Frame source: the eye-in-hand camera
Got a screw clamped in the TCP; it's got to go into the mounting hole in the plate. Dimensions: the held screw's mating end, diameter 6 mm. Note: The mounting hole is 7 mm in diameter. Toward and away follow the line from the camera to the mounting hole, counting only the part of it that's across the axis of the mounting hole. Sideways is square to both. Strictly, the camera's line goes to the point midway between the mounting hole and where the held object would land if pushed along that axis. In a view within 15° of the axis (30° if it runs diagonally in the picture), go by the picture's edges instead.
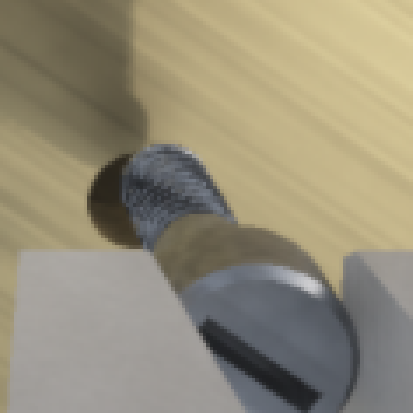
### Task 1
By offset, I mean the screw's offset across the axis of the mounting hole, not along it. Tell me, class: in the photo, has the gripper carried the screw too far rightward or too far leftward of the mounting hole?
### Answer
It has carried it too far rightward.
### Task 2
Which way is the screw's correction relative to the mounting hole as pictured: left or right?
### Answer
Left
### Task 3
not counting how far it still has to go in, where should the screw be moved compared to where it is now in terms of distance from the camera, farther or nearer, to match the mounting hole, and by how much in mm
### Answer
farther, 2.8 mm
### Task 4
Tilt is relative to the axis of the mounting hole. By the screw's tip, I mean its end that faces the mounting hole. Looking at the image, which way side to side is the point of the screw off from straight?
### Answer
Right
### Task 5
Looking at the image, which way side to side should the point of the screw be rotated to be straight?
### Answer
Left
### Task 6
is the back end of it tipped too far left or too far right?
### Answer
left
